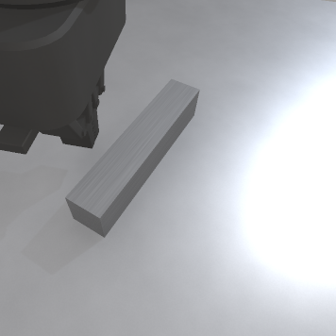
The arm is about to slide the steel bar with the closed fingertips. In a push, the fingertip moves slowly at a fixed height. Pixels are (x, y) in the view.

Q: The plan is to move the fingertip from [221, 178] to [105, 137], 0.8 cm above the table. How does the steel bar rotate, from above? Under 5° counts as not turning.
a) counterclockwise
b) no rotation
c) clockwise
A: a
